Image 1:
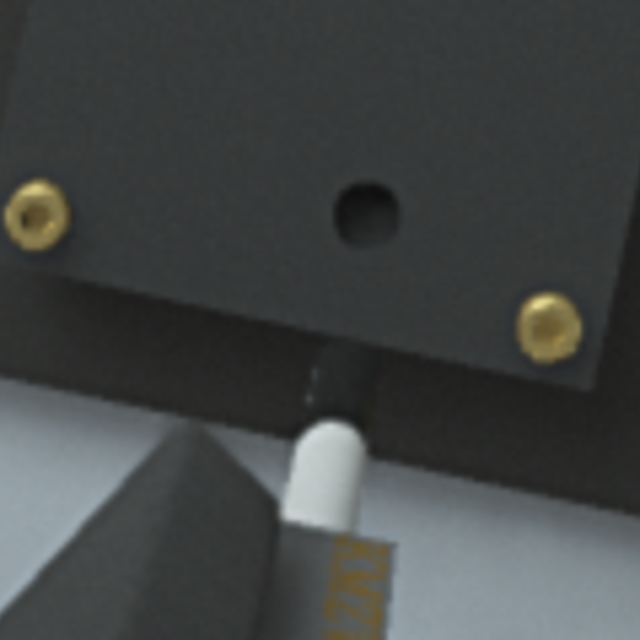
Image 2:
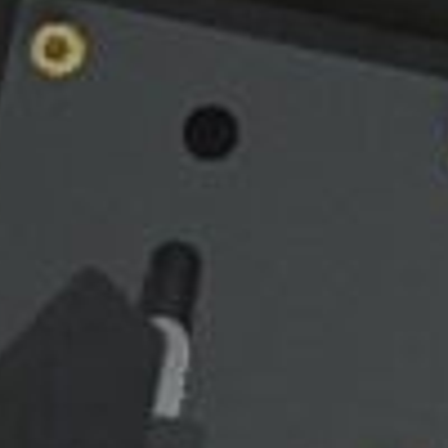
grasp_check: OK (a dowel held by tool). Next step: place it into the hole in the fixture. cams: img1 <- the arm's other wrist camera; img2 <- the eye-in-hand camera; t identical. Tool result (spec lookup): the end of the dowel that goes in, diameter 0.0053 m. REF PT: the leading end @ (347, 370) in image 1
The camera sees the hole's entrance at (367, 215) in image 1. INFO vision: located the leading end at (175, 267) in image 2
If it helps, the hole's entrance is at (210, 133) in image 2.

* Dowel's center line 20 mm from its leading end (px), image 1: (324, 498)
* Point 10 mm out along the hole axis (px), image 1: (360, 255)
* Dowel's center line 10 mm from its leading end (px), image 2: (164, 320)
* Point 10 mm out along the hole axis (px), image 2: (203, 168)
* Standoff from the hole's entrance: 33.6 mm
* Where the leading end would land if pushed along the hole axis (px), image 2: (205, 132)
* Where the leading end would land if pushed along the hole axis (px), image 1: (373, 216)
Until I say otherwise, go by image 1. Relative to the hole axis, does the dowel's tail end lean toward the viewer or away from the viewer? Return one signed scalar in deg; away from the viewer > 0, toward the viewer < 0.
0
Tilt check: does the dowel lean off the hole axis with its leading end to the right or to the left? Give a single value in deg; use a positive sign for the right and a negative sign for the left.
0
